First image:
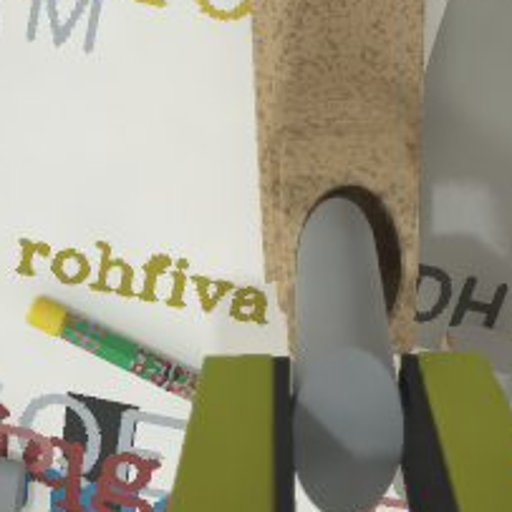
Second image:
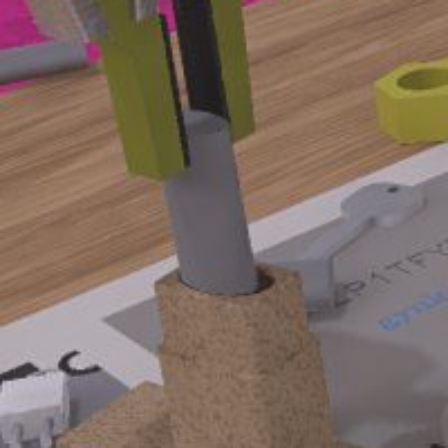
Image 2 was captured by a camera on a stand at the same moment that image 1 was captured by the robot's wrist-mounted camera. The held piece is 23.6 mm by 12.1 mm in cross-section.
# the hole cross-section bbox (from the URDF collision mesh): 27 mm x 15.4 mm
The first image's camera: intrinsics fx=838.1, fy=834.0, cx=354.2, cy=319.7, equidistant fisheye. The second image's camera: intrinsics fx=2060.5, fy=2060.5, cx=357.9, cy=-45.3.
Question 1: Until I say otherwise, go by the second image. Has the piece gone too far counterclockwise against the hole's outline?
No
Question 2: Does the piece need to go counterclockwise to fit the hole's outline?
Yes
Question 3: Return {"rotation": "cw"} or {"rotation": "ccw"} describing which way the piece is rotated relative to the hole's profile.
{"rotation": "cw"}
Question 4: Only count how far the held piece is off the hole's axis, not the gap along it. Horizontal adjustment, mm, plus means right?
2 mm
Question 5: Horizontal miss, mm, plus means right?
-2 mm
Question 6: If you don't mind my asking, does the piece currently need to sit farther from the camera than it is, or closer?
farther
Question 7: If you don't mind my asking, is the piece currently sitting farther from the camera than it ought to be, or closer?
closer
